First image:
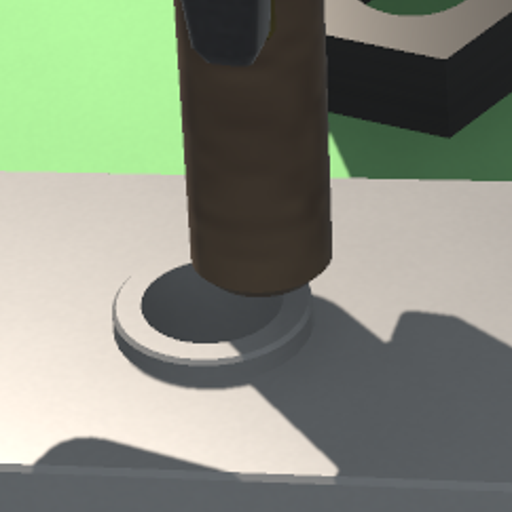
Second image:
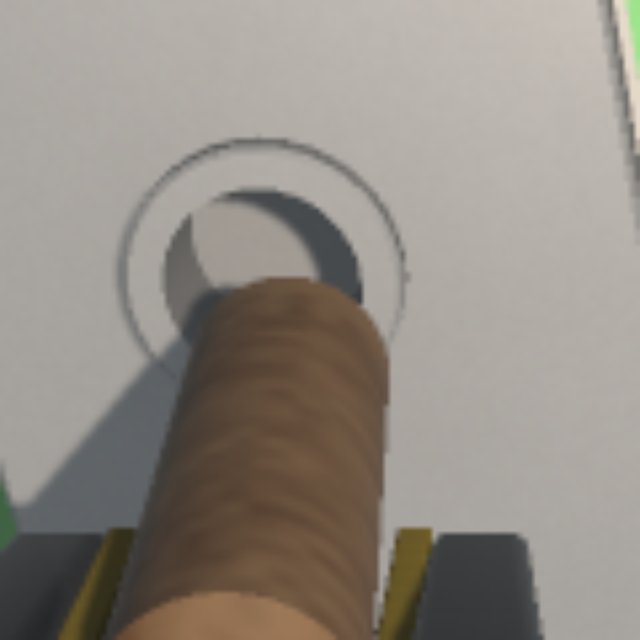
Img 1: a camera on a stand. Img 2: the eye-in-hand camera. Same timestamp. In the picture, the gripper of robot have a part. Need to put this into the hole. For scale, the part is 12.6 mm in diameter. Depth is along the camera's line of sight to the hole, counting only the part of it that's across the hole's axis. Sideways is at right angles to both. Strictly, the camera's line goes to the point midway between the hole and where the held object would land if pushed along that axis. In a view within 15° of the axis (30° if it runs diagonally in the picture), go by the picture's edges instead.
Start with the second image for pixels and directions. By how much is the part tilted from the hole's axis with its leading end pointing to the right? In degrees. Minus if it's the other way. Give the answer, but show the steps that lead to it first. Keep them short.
Leading end at (291,364)
30 mm back along its center line: (257,557)
If it were straight, that would be at (221,560)
The difference has a component of 32.4 px to the right
At about 19.41 px/mm, that's 32.4 / 19.41 = 1.7 mm
Its tail end leans asin(1.7 / 30) = 3° that way, so its leading end points to the left
Final answer: -3
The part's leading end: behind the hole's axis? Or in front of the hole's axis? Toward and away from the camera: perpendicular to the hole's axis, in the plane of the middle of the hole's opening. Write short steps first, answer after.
The second image: leading end at (291,364), hole at (262,286)
The first image: leading end at (262,267), hole at (212,300)
Let g be the gap along the axis, d the offset away from the second image's camera, and s the offset to the right in the second image
s ≈ 3.5 mm
In the second image it looks 3.8 mm out along the axis: 0.33 g + 0.94 d - 0.03 s = 3.8
In the first image it looks 2.6 mm out along the axis: 0.81 g - 0.4 d + 0.42 s = 2.6
Solving: g = 2.9 mm, d = 3.1 mm
Final answer: behind
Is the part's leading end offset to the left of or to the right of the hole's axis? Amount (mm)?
right, 3.5 mm
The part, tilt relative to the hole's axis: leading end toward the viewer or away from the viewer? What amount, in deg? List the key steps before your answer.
If it were straight, the part would be seen about 21° from end-on
It's seen about 20° from end-on
Its tail end leans 21 - 20 = 1° toward the viewer, so its leading end points away from the viewer
Final answer: away, 1 deg
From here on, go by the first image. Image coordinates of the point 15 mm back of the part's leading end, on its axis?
(255,120)
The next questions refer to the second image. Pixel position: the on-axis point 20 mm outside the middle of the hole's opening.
(215,395)
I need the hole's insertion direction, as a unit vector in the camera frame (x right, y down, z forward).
[0.00, -0.41, 0.91]
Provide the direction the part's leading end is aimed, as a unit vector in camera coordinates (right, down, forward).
[-0.06, -0.41, 0.91]
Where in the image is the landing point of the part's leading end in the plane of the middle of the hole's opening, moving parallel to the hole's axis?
(296,349)
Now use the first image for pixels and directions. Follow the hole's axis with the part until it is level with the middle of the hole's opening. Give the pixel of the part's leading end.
(264,294)
